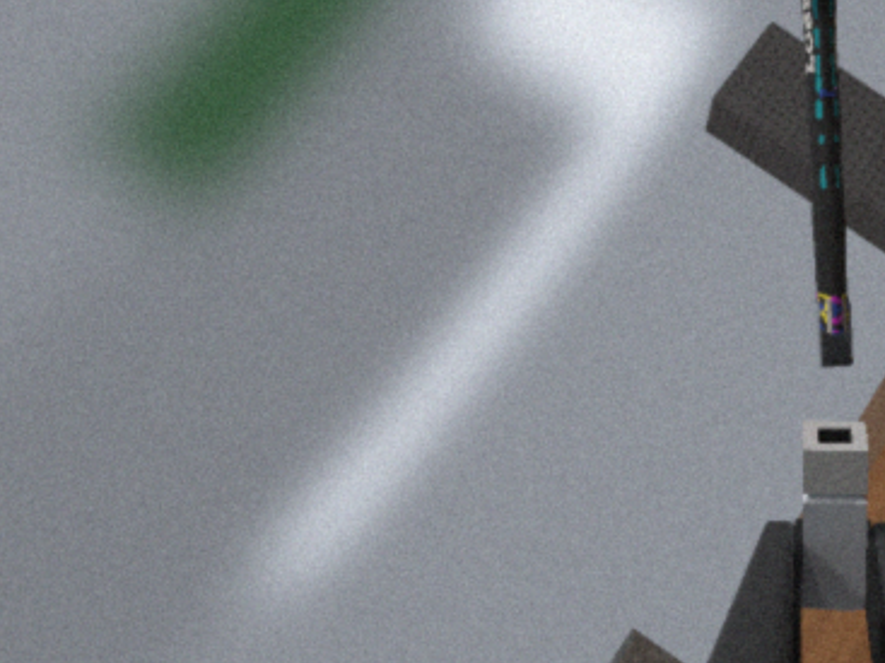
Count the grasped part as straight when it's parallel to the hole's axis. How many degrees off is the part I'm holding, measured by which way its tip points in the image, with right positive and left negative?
3°

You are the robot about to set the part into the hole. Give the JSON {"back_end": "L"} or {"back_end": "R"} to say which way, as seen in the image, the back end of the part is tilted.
{"back_end": "L"}

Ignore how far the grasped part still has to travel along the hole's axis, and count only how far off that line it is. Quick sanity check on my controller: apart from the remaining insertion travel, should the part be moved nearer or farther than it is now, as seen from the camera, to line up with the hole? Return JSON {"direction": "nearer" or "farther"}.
{"direction": "nearer"}

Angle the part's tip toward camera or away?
away

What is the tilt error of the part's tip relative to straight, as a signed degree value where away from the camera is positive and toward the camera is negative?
-6°

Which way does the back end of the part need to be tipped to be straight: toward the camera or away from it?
The back end needs to be tipped toward the camera.
